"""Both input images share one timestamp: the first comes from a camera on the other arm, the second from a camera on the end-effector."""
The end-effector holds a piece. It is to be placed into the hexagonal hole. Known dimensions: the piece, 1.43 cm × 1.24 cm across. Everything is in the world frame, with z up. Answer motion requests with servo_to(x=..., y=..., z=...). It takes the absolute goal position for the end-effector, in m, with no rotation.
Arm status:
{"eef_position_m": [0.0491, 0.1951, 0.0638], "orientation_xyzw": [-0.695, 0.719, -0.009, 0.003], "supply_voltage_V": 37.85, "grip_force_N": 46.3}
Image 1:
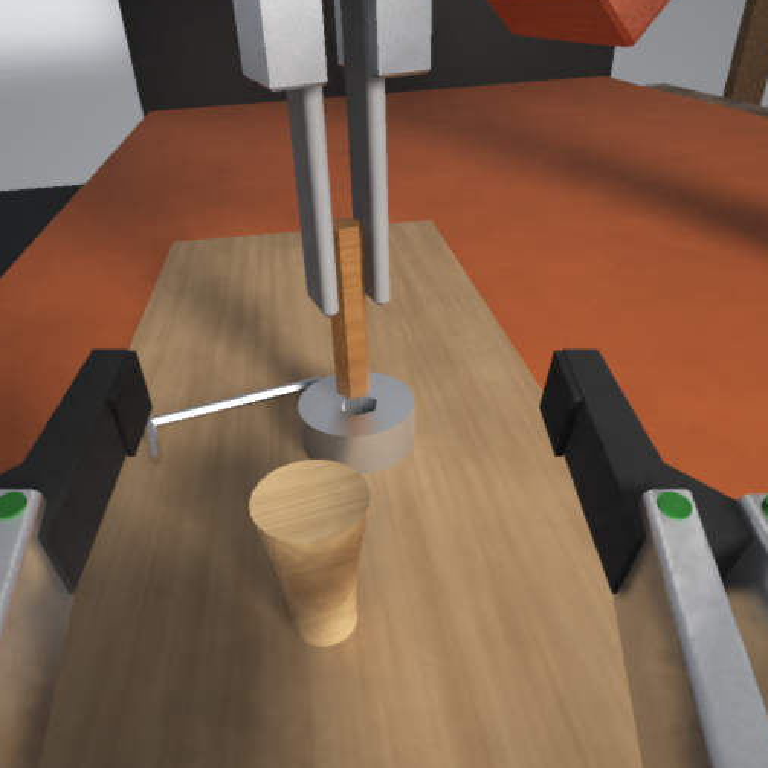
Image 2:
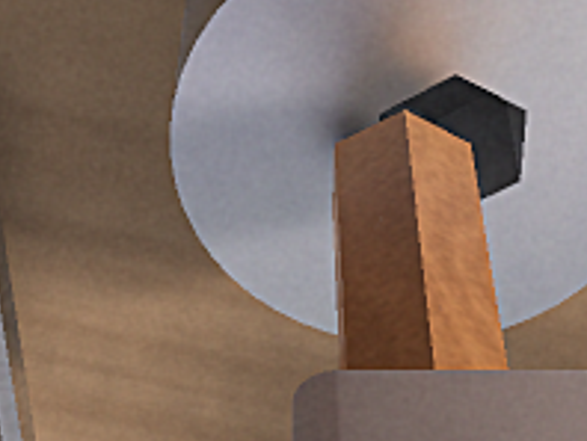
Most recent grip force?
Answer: 46.3 N
